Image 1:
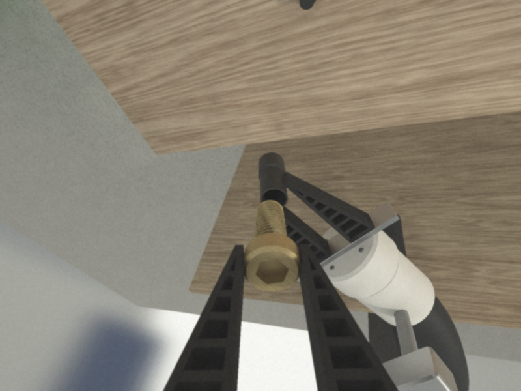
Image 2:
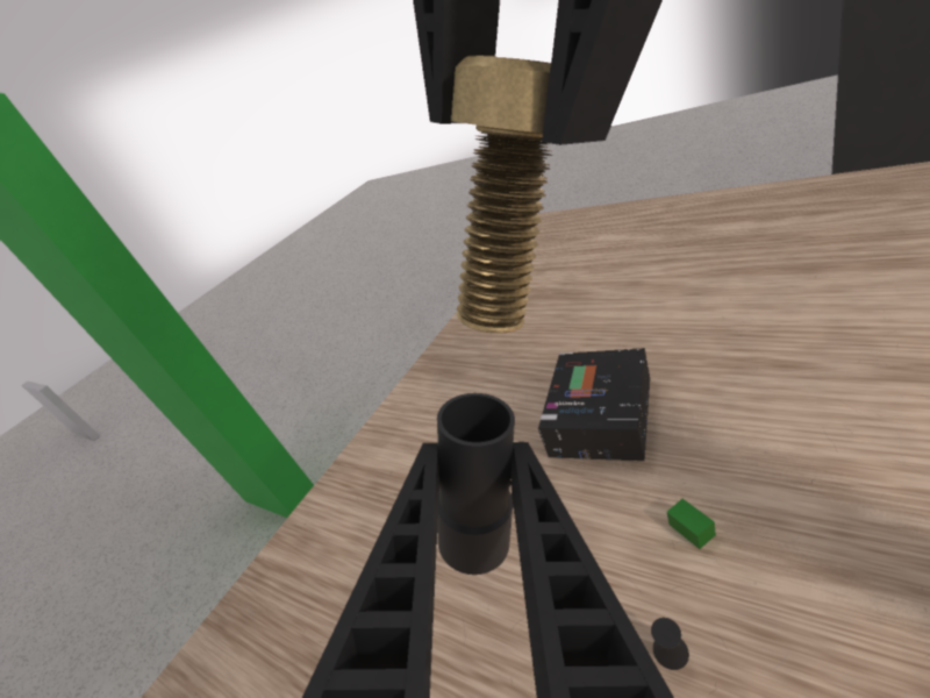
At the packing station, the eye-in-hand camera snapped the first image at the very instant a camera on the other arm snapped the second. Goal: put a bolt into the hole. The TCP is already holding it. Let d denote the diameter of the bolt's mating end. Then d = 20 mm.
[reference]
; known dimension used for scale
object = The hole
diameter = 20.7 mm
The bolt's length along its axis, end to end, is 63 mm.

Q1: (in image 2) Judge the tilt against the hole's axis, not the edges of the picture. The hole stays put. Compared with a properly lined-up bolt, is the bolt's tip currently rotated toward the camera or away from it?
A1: The tip is rotated 8° toward the camera.
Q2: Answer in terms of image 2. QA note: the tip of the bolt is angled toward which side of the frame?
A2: Left
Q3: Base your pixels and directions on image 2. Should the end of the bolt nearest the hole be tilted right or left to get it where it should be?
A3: right
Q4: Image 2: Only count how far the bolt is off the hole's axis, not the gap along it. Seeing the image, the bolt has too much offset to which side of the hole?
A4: The right
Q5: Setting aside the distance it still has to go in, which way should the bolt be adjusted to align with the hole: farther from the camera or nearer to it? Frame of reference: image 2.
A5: Nearer
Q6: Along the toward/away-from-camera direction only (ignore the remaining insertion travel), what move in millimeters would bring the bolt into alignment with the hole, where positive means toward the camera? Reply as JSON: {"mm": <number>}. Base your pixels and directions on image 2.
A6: {"mm": 10.3}
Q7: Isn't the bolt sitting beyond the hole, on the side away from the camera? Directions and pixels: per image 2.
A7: Yes
